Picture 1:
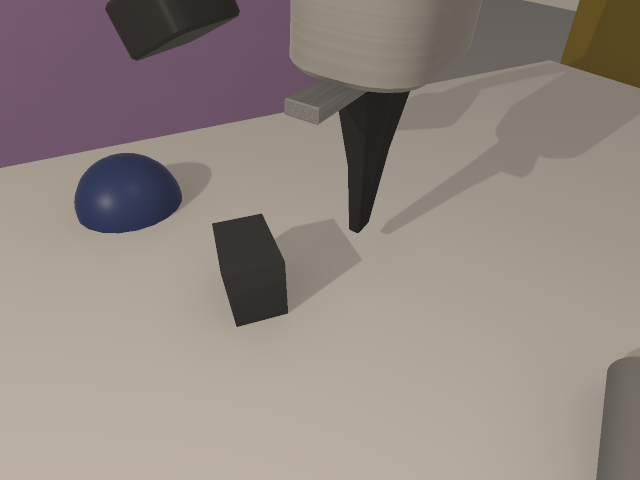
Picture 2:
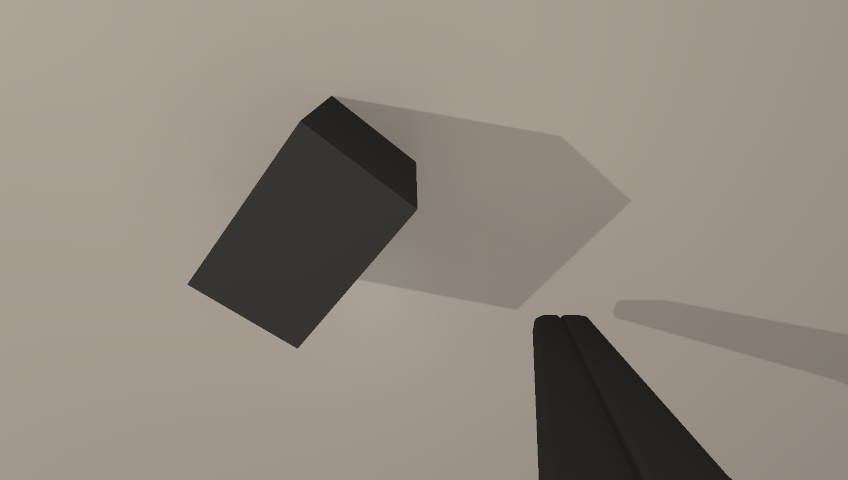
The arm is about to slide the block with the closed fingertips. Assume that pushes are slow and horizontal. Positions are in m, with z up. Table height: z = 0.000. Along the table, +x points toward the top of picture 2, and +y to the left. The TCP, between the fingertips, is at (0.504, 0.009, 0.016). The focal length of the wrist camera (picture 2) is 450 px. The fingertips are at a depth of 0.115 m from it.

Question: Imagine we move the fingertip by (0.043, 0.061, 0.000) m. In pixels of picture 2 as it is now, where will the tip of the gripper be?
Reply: (302, 161)

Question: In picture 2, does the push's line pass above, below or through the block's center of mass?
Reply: Above it

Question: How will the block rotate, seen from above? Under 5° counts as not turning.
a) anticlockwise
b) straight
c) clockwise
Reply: a
